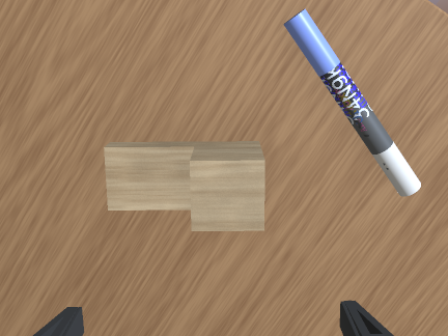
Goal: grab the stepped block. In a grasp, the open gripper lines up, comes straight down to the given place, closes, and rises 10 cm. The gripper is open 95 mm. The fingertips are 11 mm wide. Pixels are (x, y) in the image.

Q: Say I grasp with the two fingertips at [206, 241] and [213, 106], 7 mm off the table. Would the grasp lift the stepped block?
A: Yes.
